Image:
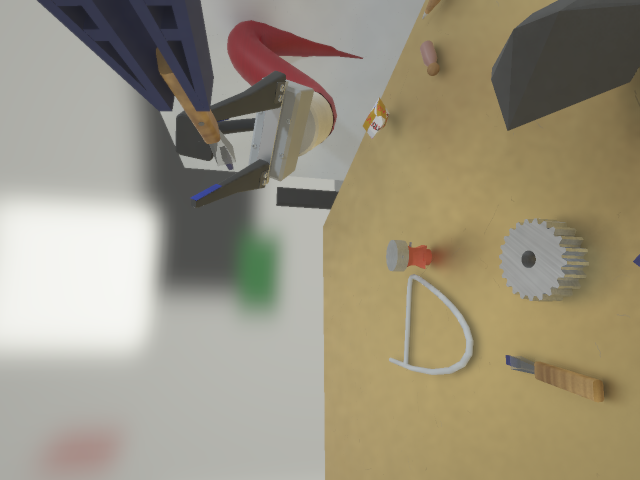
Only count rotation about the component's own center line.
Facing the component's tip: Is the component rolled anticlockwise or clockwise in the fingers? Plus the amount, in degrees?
15 degrees clockwise
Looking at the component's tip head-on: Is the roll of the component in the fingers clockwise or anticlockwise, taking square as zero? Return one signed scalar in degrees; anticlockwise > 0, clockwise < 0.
-15
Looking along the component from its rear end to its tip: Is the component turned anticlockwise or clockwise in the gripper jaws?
anticlockwise
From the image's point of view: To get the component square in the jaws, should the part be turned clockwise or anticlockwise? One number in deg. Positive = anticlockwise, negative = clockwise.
-15
